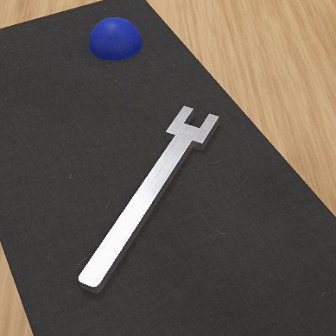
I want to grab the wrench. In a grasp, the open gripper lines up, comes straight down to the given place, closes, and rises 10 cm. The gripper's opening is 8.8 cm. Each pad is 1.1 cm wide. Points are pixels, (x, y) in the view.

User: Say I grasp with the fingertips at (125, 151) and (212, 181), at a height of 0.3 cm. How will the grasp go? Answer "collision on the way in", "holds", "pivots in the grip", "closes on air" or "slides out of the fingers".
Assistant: holds
